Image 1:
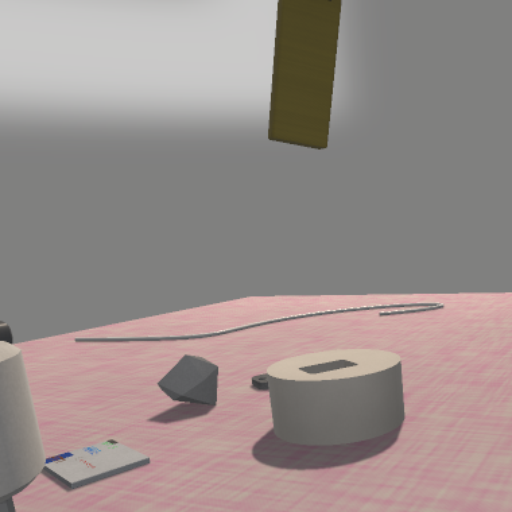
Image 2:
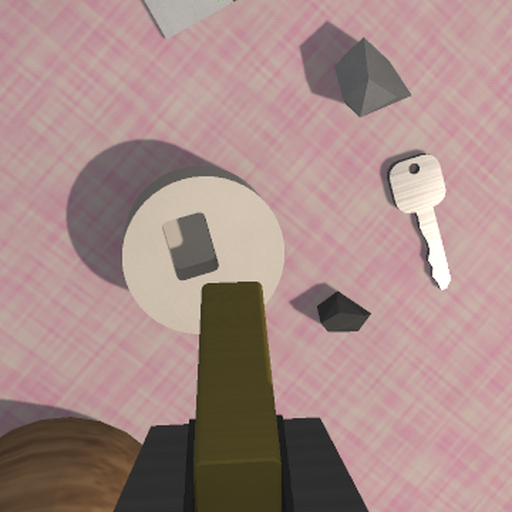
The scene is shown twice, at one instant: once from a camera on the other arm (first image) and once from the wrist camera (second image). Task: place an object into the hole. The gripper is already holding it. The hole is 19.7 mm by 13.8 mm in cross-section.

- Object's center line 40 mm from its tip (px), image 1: [308, 17]
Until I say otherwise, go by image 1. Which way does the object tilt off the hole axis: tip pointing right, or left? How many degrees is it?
Left, 11°
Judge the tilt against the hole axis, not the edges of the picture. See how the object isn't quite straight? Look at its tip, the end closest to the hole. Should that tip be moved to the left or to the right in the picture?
Right
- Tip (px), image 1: [297, 143]
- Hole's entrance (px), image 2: [190, 246]
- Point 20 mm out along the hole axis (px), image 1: [322, 314]
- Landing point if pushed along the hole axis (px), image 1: [320, 364]
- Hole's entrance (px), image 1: [328, 366]
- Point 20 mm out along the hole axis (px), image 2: [194, 262]
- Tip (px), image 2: [233, 320]
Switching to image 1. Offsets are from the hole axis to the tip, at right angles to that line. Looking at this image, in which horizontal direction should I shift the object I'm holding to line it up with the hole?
To the right.
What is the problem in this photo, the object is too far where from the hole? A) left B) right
A
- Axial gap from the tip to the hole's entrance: 80.1 mm
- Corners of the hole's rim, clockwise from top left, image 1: [296, 368], [343, 359], [360, 364], [311, 374]
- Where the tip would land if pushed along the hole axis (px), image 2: [205, 239]
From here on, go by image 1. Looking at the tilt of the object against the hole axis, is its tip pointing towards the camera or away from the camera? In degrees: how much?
Away, 4°
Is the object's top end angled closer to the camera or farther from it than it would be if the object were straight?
It's angled closer to the camera.
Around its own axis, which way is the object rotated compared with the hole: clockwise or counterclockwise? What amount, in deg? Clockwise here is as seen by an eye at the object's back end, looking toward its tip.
Clockwise, 13°
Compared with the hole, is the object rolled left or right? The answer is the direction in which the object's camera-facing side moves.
Left
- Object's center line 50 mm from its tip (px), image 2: [237, 474]
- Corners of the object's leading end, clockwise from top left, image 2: [201, 282], [262, 280], [263, 357], [204, 359]
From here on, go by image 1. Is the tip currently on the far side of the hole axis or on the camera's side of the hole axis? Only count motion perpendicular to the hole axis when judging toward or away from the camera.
Far side
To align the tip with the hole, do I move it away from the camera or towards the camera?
Towards
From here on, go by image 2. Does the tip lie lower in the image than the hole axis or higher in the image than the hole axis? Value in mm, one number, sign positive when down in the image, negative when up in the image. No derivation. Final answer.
-2.2
